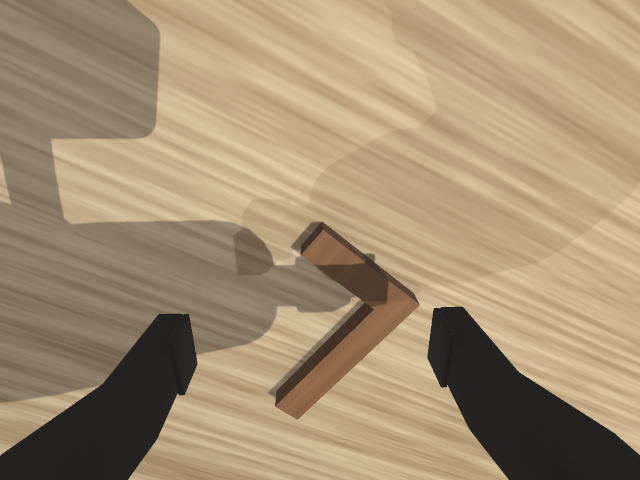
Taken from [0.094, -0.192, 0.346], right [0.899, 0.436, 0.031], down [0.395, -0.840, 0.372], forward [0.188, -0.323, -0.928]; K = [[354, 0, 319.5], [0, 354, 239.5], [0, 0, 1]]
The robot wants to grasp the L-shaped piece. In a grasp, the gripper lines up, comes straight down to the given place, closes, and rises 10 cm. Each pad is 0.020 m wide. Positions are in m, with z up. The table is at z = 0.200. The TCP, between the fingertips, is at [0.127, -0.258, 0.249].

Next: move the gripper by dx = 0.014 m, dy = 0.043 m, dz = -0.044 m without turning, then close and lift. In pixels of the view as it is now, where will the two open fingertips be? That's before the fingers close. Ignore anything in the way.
[292, 205] and [479, 202]

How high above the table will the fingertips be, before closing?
0.005 m

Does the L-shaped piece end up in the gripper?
No

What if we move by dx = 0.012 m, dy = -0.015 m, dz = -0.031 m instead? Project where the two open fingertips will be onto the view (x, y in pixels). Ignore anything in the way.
[231, 327] and [411, 323]
